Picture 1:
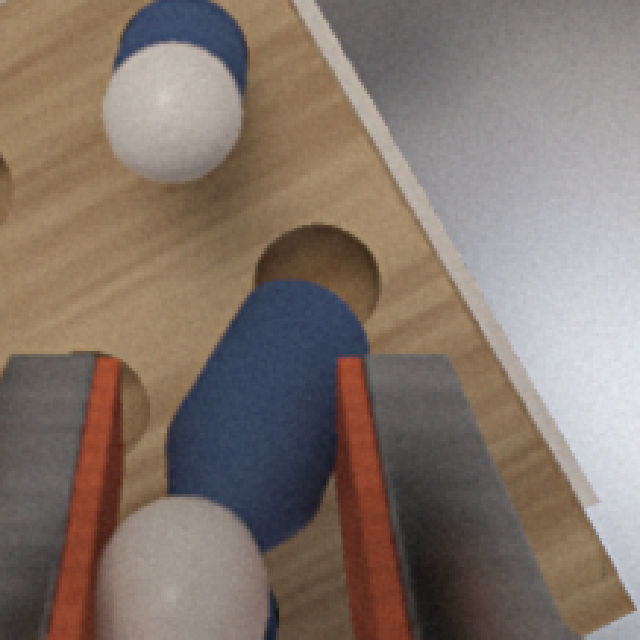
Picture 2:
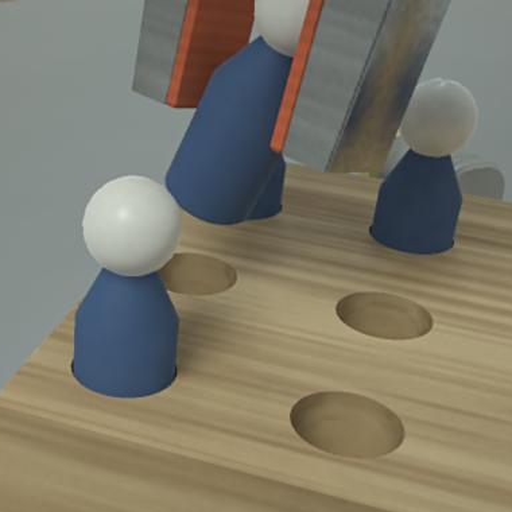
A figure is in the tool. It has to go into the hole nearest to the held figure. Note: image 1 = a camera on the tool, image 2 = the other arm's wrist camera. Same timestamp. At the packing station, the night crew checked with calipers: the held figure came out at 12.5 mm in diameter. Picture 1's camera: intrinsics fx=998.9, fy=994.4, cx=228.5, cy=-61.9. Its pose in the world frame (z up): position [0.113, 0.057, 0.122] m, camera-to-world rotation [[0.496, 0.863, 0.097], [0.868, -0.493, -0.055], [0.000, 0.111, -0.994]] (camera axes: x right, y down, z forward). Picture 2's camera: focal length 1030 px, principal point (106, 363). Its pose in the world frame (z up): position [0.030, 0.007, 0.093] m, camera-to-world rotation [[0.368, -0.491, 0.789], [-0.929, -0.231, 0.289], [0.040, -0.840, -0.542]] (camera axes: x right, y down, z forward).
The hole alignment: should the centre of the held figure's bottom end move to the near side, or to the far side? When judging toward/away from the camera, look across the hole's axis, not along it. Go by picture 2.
Far side
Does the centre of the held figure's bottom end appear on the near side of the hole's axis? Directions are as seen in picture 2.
Yes
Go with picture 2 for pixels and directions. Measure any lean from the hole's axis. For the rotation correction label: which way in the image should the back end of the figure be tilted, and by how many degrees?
Left, 18°
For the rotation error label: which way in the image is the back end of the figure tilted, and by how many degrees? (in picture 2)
Right, 18°
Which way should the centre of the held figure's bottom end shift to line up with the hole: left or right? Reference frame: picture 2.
Left
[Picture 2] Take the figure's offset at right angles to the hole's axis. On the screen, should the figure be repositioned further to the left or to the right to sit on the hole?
It should be repositioned further to the left.
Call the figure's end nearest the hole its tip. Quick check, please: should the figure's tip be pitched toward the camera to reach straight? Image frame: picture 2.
Yes
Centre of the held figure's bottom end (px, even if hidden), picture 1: (302, 339)
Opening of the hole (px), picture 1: (317, 284)
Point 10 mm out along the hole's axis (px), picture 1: (326, 333)
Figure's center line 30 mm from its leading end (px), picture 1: (171, 616)
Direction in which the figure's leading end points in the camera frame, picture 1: [0.34, -0.21, 0.92]
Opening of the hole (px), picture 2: (191, 273)
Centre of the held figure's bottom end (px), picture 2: (206, 196)
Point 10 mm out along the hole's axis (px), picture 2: (198, 209)
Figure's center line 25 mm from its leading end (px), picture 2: (289, 34)
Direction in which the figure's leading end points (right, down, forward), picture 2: [-0.33, 0.67, 0.67]
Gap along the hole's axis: 13.1 mm
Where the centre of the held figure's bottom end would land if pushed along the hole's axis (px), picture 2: (197, 282)
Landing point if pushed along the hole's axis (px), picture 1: (293, 274)
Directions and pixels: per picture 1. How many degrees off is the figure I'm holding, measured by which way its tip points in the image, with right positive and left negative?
21°
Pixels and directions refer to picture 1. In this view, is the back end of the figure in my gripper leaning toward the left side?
Yes
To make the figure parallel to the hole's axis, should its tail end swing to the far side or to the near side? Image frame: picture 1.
Near side
